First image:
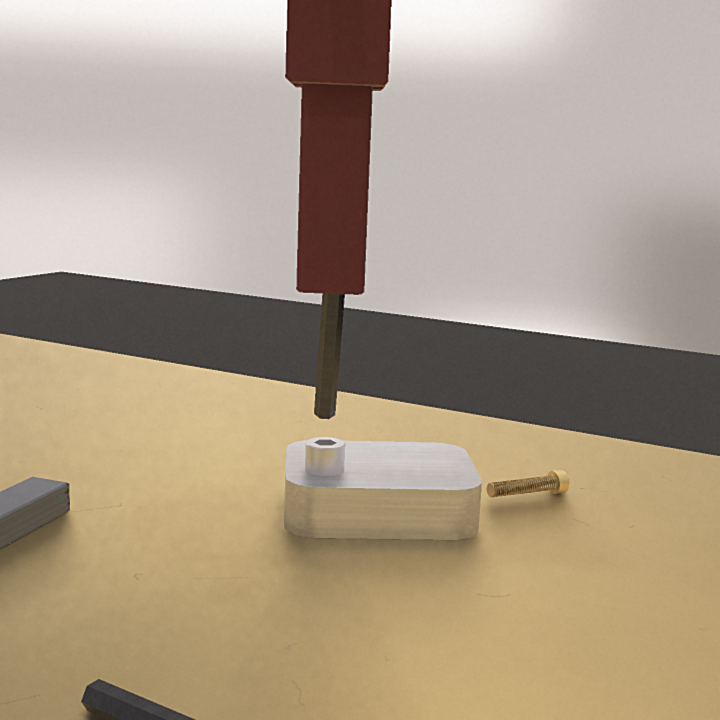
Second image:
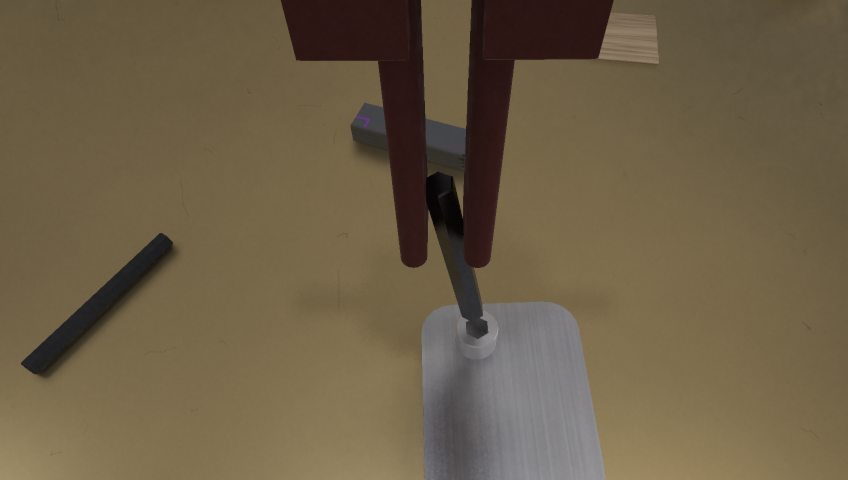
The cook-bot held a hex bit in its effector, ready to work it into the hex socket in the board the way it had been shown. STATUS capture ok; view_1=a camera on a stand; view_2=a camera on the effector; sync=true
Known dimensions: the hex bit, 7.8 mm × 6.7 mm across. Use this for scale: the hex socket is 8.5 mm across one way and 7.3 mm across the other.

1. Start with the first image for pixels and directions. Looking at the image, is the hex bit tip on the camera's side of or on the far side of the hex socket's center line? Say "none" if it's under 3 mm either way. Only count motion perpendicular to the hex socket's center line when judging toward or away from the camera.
none
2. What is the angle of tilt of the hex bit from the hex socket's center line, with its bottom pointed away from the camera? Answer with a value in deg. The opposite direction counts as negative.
9
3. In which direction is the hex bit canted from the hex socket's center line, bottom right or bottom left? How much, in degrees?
2° left
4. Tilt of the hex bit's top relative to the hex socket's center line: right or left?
right
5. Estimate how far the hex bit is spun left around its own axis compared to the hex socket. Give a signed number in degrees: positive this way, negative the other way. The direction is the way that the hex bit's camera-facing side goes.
3
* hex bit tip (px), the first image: (324, 415)
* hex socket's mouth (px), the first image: (325, 442)
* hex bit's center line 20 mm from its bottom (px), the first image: (328, 363)
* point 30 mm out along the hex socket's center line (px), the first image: (328, 361)
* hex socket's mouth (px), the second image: (477, 327)
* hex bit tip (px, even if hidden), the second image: (472, 311)
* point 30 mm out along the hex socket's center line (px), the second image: (481, 283)
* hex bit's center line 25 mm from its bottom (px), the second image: (462, 275)
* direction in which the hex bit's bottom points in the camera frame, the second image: [0.17, 0.51, 0.84]
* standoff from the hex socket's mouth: 11 mm
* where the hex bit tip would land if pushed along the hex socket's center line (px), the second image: (471, 325)
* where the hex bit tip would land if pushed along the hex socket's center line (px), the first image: (323, 444)
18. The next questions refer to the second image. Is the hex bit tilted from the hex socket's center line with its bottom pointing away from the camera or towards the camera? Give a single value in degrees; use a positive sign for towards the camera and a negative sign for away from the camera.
-3
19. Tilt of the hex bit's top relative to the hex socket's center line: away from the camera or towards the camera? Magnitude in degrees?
3° towards
